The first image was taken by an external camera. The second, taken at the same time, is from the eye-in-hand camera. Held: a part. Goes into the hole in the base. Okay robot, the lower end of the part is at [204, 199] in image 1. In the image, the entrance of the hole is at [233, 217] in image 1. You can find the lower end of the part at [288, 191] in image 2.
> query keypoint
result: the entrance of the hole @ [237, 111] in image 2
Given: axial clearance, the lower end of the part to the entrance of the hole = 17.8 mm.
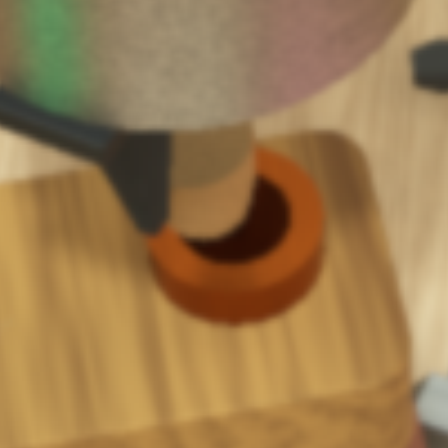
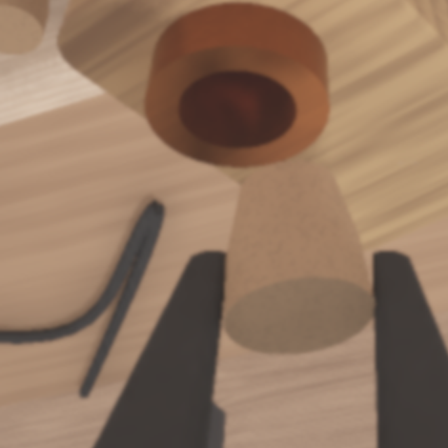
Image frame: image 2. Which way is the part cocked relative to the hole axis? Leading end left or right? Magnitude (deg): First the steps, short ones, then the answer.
Leading end at [288, 191]
20 mm back along its center line: [299, 303]
If it were straight, that would be at [287, 304]
The difference has a component of 11.5 px right
At about 6.66 px/mm, that's 11.5 / 6.66 = 1.7 mm
Its back end leans asin(1.7 / 20) = 5° that way, so its leading end points left
Final answer: Left, 5°
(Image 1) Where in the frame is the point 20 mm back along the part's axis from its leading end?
[192, 141]
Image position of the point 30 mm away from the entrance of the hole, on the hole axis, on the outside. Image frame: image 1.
[224, 122]
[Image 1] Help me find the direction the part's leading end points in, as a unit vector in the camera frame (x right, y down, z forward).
[0.10, 0.58, 0.81]
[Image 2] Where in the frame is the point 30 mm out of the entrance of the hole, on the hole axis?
[227, 258]
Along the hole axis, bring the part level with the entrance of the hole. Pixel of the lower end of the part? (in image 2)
[289, 110]
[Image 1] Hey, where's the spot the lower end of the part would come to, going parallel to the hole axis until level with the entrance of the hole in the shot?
[210, 254]
